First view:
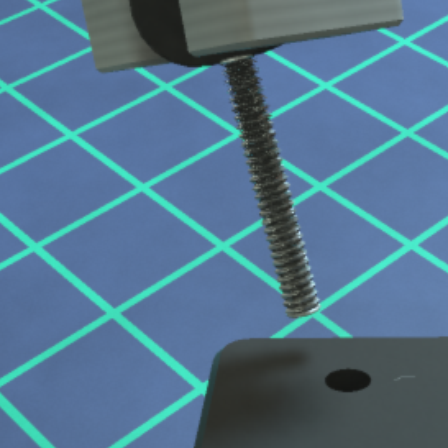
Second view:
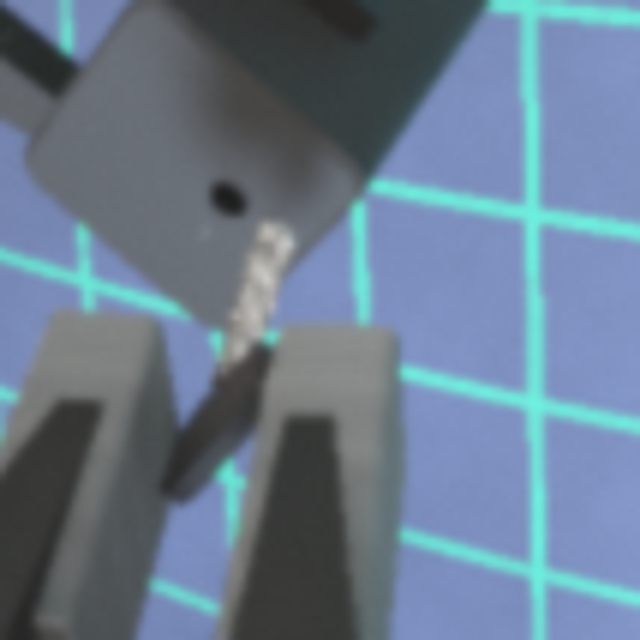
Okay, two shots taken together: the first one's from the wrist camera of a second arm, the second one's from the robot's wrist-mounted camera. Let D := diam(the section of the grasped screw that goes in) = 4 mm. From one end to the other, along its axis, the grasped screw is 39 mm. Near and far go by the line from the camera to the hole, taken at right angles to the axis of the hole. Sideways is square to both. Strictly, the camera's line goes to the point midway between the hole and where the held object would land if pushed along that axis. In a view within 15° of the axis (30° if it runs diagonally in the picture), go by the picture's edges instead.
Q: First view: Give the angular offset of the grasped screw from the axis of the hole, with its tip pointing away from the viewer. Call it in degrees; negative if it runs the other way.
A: -10
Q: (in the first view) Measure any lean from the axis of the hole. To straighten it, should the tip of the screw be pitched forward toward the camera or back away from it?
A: The tip should be pitched back away from the camera.
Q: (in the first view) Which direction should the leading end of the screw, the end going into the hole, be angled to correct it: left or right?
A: left
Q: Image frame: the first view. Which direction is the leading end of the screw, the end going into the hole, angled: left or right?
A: right
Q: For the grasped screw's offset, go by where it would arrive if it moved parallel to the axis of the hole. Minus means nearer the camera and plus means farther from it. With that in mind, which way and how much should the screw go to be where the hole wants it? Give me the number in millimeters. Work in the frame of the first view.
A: -6.3 mm
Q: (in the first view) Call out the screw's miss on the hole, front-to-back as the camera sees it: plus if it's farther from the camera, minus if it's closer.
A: +6.3 mm
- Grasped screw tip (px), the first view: (303, 312)
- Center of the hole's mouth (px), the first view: (347, 380)
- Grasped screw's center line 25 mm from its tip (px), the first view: (242, 79)
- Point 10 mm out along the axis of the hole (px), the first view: (347, 294)
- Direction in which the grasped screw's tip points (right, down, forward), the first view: [0.22, 0.91, 0.35]
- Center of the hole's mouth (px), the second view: (228, 199)
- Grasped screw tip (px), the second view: (274, 237)
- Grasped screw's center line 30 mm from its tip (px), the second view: (225, 402)
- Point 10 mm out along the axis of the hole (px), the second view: (188, 248)
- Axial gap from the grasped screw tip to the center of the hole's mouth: 5.0 mm
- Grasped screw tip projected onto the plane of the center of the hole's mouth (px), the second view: (292, 212)
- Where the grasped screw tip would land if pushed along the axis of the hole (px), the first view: (305, 352)
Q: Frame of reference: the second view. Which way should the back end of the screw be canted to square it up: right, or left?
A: It should be canted left.
